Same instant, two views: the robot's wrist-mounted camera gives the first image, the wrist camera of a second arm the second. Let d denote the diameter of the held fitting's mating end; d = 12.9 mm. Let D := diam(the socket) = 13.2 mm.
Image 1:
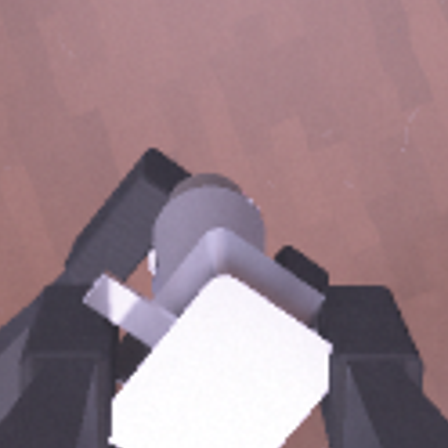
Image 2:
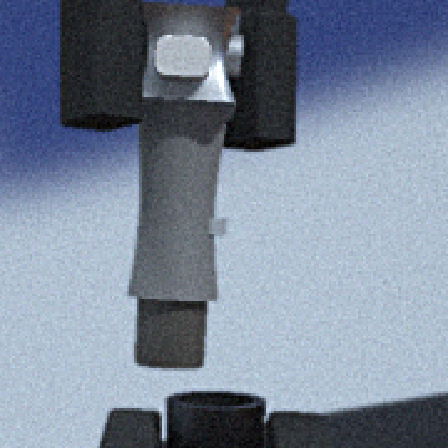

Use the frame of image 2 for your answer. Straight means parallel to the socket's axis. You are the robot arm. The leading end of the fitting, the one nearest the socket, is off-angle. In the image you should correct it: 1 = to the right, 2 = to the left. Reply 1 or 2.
1

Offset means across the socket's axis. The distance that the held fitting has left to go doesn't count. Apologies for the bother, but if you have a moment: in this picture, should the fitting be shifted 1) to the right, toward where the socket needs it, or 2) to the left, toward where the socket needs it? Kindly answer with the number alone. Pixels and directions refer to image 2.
1

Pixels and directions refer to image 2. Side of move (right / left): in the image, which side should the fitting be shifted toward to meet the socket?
Right

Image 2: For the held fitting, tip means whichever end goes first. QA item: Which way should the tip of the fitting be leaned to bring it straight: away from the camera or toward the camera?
The tip should be leaned 2° away from the camera.

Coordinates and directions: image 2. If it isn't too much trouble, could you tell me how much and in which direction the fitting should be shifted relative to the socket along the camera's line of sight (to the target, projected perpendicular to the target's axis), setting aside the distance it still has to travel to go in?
11.8 mm toward the camera

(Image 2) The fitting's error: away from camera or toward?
Away from the camera.
